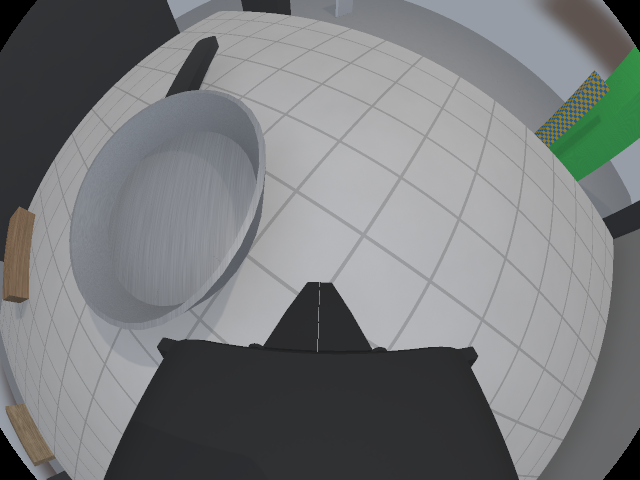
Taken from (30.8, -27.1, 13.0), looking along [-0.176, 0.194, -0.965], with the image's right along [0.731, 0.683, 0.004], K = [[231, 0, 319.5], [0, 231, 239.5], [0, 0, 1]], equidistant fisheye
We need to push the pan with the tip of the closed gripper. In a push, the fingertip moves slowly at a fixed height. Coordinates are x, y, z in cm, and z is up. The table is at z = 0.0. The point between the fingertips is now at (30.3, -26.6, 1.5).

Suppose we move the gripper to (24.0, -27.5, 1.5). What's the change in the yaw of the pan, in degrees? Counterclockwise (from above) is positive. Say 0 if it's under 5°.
0

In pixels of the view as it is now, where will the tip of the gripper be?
(226, 217)
